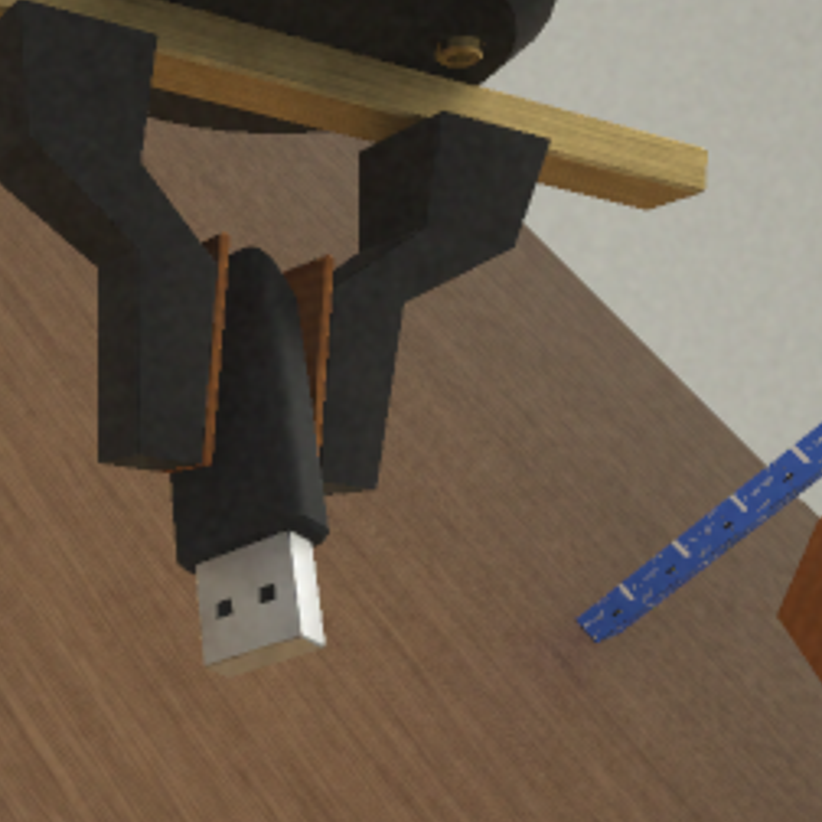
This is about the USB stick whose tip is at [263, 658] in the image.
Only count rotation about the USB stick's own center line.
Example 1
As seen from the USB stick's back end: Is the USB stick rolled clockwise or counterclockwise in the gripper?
Counterclockwise
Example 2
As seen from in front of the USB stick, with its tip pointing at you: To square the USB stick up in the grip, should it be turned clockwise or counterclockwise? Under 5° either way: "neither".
Counterclockwise
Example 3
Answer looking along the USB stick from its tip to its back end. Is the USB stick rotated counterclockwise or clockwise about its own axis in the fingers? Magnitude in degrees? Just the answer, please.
Clockwise, 25°
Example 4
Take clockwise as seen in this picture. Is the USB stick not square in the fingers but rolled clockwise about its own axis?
Yes
